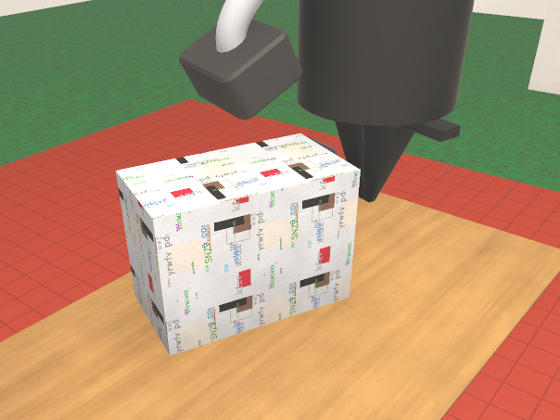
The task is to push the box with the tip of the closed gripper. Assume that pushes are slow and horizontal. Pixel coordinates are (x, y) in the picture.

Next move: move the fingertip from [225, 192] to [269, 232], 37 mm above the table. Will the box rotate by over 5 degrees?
Yes.
